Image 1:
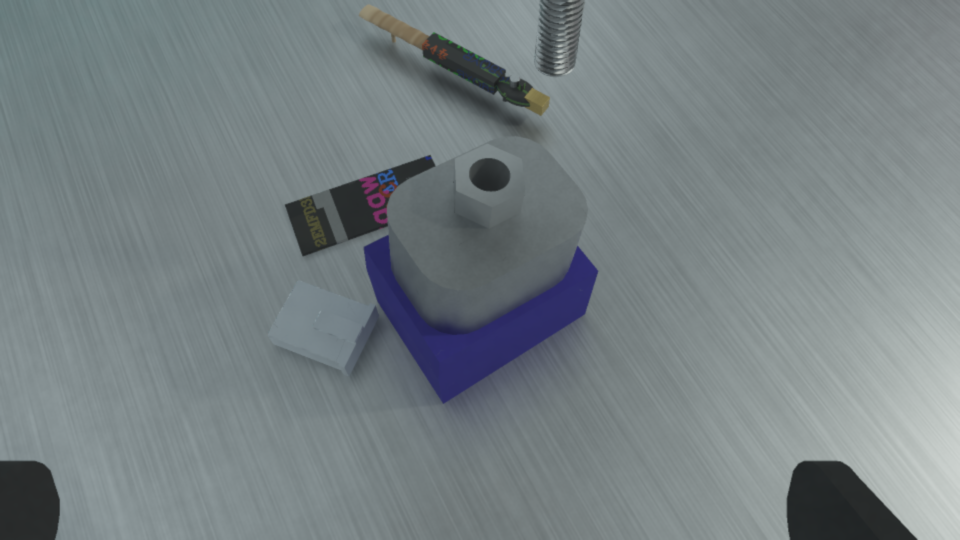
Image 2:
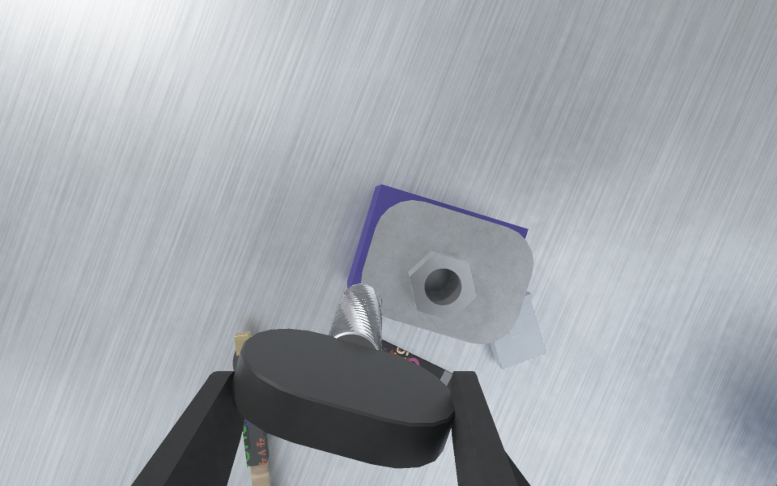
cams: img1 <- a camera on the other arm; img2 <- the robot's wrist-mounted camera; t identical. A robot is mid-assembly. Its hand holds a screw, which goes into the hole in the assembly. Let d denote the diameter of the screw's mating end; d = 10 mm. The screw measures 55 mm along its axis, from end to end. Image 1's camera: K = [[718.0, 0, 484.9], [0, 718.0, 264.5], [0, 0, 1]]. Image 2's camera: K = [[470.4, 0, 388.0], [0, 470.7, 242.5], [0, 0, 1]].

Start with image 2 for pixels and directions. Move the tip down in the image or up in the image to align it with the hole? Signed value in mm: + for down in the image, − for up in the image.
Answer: -0.3
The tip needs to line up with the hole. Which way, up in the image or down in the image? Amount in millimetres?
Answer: Up, 0.3 mm
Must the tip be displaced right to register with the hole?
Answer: Yes
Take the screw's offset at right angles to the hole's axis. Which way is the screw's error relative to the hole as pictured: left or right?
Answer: Left
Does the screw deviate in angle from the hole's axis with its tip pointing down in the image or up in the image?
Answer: Up
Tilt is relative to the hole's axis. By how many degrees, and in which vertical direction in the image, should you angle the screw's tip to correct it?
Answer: 4° down
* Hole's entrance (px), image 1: [489, 174]
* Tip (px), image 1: [554, 63]
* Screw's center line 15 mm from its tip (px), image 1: [561, 10]
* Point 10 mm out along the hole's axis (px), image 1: [493, 149]
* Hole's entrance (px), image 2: [443, 286]
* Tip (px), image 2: [361, 303]
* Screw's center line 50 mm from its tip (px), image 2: [342, 408]
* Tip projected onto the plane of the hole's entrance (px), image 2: [365, 288]
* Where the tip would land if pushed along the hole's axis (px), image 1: [541, 125]
